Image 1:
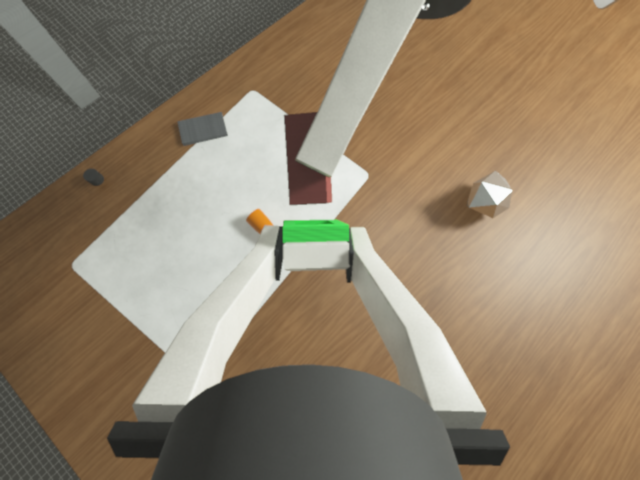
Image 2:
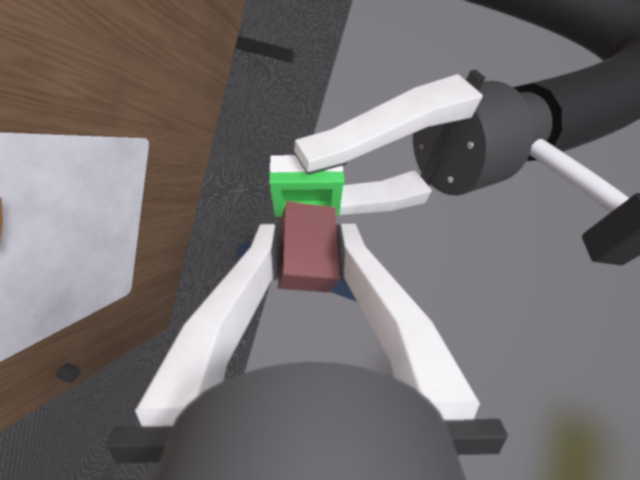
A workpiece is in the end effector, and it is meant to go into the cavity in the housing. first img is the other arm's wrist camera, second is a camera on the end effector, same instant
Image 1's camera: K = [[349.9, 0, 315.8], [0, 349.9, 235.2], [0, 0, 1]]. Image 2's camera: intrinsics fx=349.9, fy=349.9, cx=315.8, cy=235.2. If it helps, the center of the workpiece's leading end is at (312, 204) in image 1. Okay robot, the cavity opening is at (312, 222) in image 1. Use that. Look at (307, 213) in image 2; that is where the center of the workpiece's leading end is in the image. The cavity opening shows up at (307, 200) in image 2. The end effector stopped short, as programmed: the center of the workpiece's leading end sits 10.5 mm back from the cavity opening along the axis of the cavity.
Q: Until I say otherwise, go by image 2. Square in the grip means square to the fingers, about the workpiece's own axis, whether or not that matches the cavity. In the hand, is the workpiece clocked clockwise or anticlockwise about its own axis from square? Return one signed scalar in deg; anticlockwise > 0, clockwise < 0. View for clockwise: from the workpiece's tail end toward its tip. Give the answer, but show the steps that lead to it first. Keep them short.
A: Across its tip, its midline runs from (282, 210) to (331, 216)
Square in the fingers, that would run from (282, 213) to (332, 213)
So it's rolled about 13° clockwise
Final answer: -13

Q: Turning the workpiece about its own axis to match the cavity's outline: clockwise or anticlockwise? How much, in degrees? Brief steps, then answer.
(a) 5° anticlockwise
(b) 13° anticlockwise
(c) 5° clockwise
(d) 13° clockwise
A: Across its tip, its midline runs from (282, 210) to (331, 216)
Matched to the cavity, that would run from (282, 213) to (332, 213)
So it's rolled about 13° clockwise
Final answer: b

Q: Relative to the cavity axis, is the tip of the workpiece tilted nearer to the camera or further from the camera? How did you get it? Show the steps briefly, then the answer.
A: Tip at (307, 213)
30 mm back along its center line: (307, 256)
If it were straight, that would be at (308, 255)
The difference has a component of 1.1 px further from the camera
At about 0.86 px/mm, that's 1.1 / 0.86 = 1.3 mm
Its tail end leans asin(1.3 / 30) = 2° that way, so its tip points nearer to the camera
Final answer: Nearer
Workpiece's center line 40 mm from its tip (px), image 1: (308, 133)
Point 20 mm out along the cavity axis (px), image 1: (312, 187)
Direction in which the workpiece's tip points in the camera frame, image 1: [0.05, 0.99, 0.11]
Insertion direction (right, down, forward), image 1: [0.01, 0.99, 0.11]
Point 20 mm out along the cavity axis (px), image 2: (307, 225)
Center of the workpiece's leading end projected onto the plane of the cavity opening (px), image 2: (307, 200)
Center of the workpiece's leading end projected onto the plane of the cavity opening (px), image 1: (312, 222)

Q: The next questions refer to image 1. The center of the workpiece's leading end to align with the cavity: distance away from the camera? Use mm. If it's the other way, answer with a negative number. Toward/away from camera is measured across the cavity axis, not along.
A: 0.0
